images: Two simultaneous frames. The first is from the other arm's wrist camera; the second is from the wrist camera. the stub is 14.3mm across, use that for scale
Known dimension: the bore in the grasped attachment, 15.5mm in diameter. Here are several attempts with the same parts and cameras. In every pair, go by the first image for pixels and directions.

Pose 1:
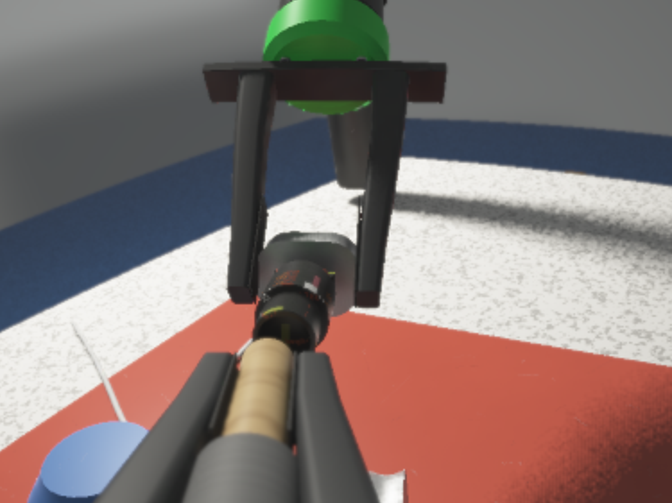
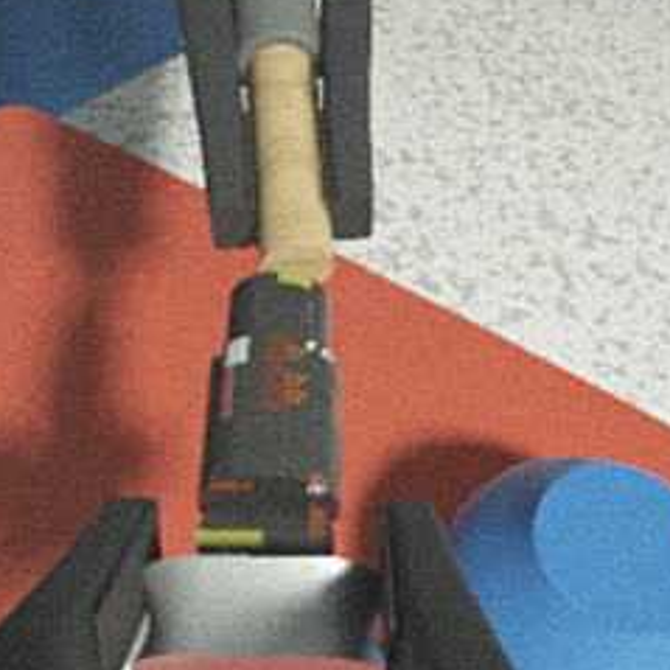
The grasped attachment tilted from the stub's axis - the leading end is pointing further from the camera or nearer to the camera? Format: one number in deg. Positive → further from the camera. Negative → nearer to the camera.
4
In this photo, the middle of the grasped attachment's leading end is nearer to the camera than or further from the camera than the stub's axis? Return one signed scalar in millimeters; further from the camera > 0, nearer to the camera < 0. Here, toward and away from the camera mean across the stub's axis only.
-3.4
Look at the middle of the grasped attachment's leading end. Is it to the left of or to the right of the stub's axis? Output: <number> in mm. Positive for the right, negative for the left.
3.3
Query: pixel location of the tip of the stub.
(268, 363)

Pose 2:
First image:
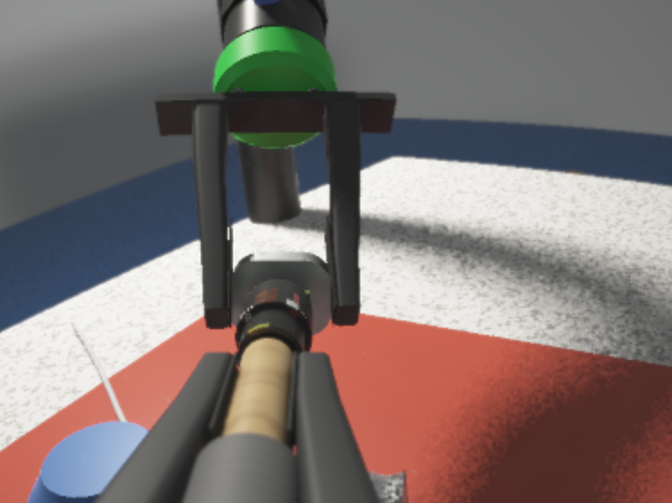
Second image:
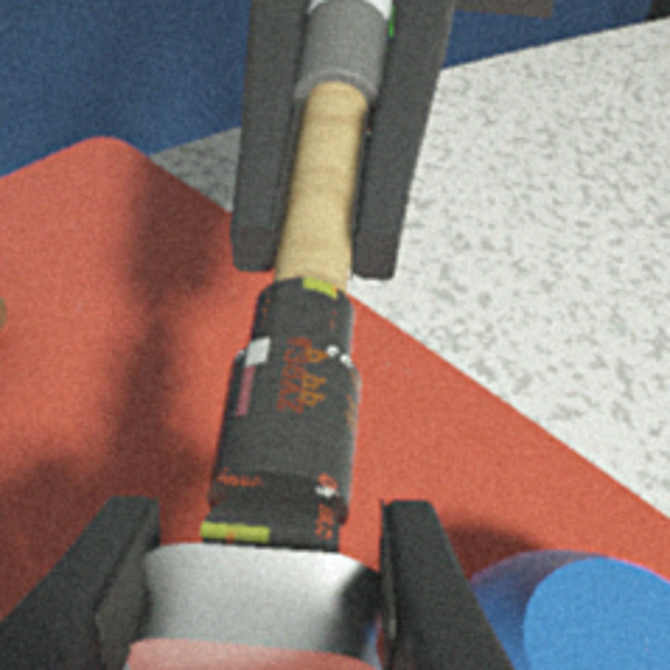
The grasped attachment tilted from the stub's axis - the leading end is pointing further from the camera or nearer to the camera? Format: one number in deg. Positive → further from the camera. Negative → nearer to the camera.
0
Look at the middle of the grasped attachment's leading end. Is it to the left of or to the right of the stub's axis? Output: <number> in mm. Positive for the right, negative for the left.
0.4
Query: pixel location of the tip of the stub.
(268, 363)

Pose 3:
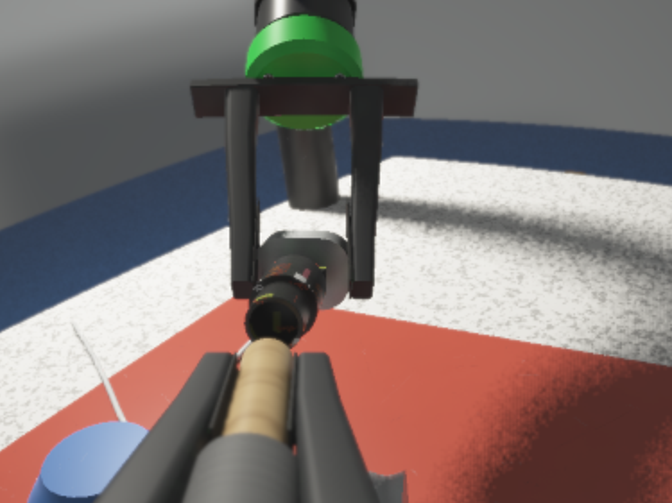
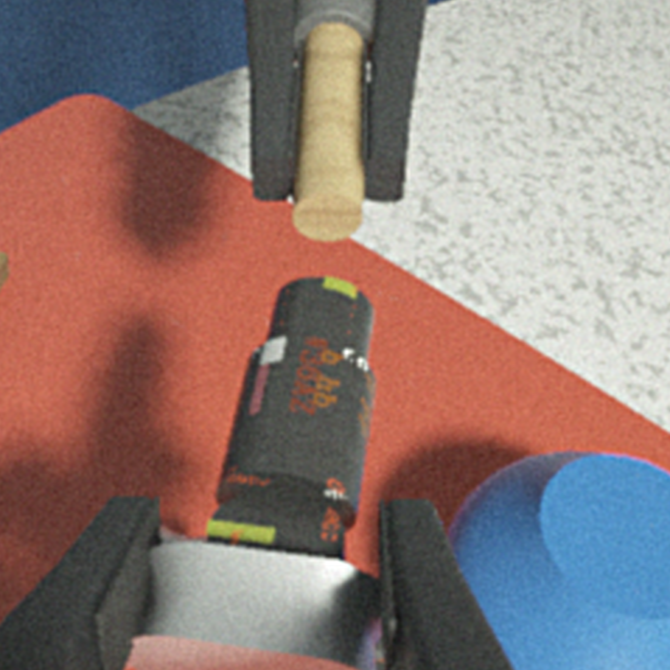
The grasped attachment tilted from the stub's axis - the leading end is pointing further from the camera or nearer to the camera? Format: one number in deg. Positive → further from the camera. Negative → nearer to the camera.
3
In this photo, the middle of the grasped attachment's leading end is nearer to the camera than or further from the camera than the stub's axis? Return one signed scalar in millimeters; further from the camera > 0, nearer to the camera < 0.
-2.2
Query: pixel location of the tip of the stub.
(268, 363)

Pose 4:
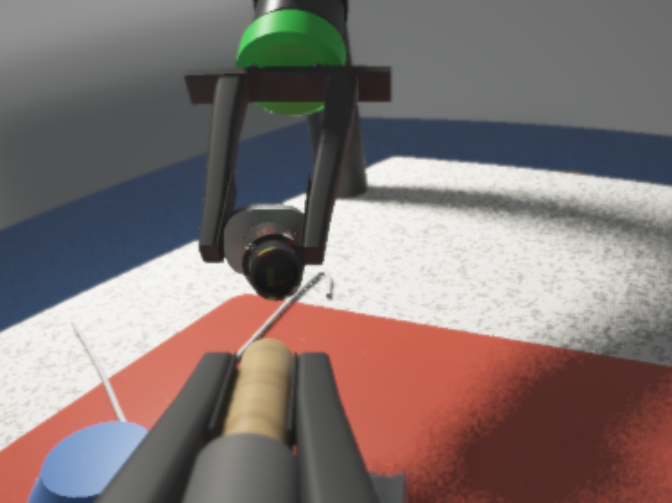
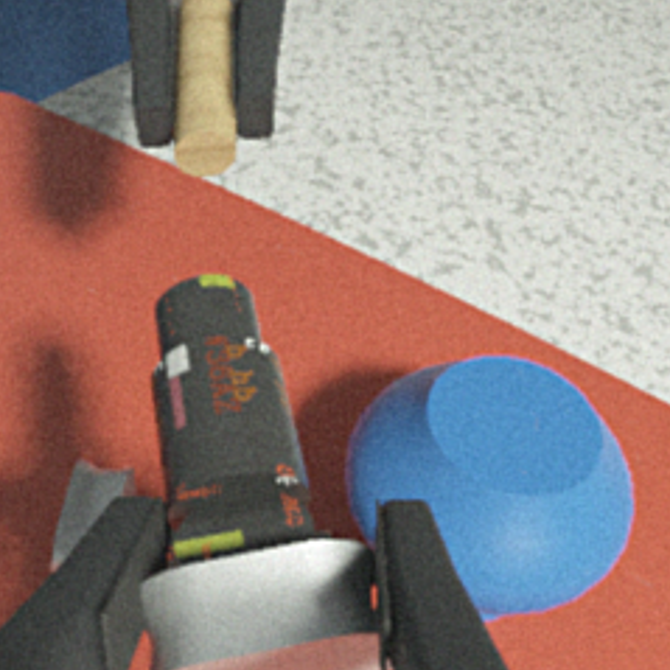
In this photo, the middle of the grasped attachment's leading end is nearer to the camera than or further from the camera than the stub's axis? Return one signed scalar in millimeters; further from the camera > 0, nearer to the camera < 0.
-10.7
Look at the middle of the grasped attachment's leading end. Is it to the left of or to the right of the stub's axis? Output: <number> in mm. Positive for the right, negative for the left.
-2.5
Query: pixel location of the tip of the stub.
(268, 363)

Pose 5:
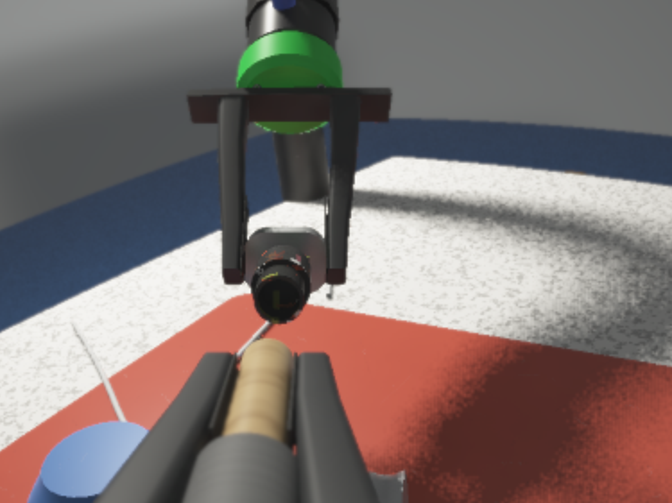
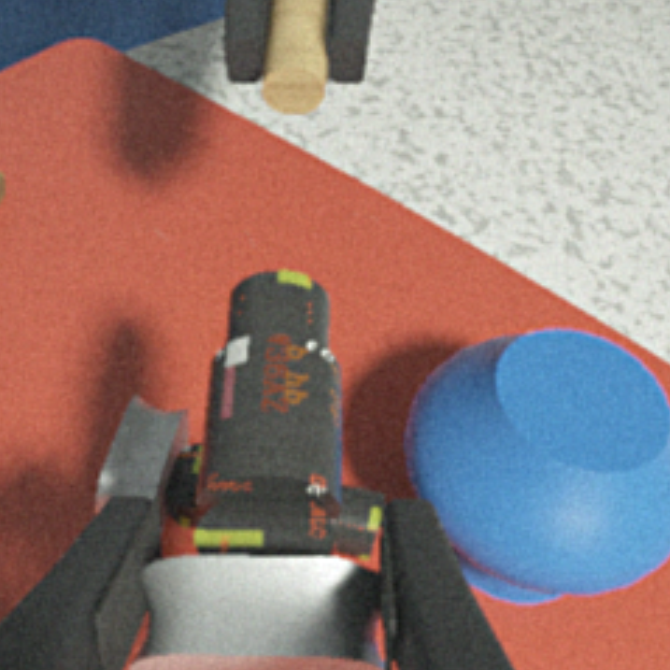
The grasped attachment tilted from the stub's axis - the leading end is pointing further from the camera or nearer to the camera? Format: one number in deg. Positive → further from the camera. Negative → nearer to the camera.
0
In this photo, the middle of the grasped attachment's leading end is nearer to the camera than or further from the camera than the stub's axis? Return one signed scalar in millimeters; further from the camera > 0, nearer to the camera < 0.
0.0
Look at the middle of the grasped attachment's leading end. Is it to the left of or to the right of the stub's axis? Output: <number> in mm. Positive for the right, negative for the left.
0.0
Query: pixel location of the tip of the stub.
(268, 363)
